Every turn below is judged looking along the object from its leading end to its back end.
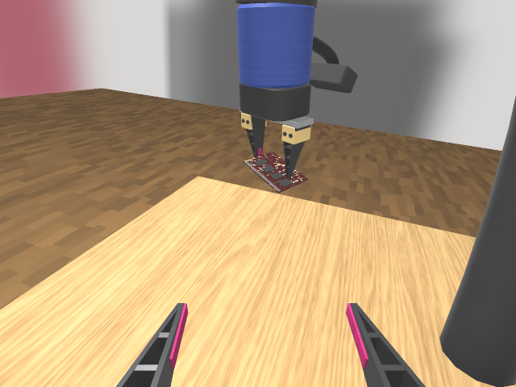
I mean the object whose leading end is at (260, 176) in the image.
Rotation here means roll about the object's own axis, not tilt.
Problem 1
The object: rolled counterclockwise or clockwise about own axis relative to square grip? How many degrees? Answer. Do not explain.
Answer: clockwise, 16 degrees
